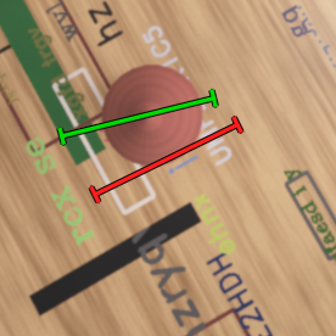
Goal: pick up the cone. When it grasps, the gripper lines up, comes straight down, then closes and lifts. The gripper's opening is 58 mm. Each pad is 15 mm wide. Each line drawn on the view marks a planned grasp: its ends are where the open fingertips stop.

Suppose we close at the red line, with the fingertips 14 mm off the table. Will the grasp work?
No.
